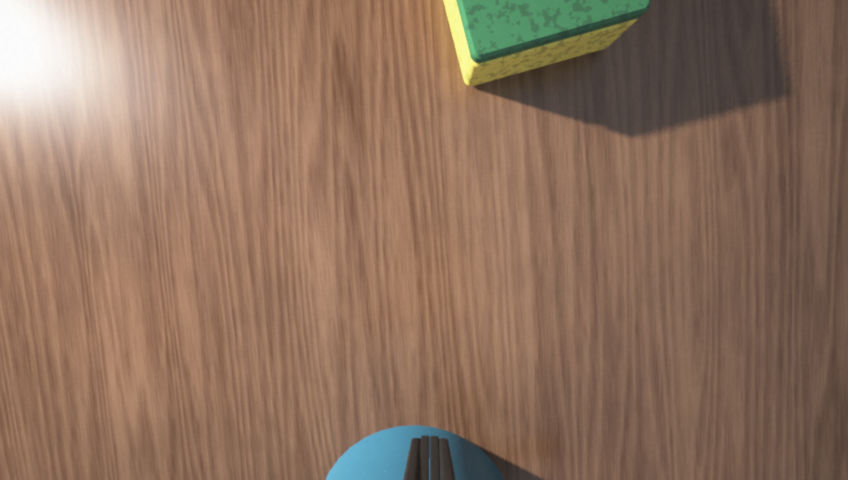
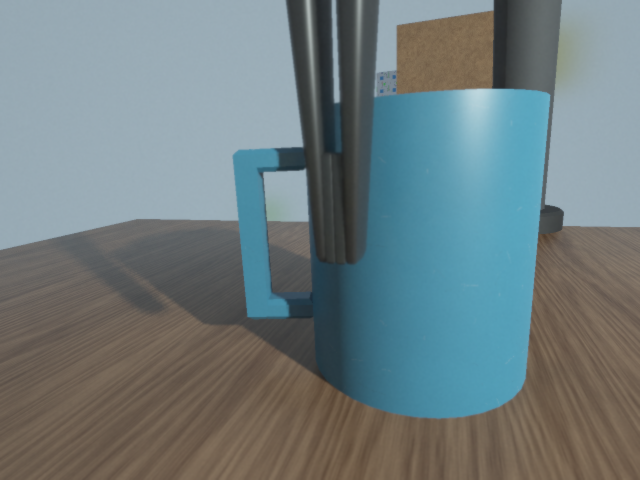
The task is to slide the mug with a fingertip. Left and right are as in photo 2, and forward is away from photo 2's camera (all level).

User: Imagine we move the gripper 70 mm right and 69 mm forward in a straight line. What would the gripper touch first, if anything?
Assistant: The mug
